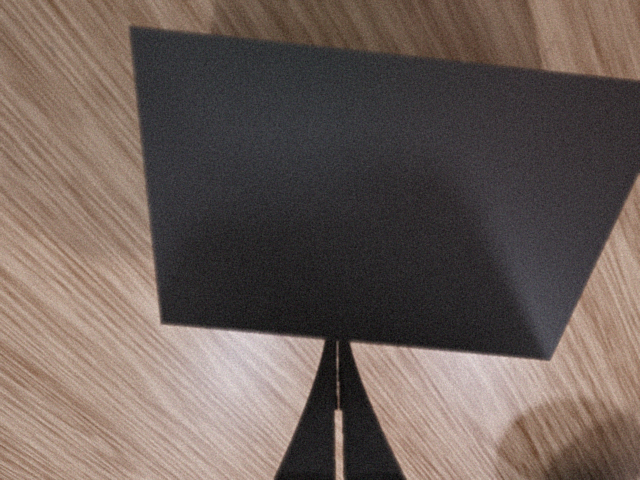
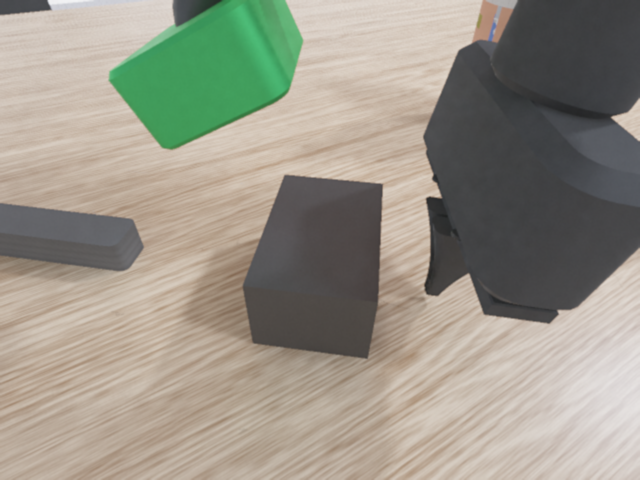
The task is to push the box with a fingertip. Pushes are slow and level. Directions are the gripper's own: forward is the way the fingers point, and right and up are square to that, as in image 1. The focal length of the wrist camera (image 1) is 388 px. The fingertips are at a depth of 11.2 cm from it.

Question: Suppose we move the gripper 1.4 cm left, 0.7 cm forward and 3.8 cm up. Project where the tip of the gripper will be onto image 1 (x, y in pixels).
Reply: [276, 216]

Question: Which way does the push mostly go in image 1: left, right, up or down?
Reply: up

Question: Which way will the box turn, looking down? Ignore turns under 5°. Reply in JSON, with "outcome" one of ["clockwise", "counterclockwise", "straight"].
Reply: {"outcome": "clockwise"}
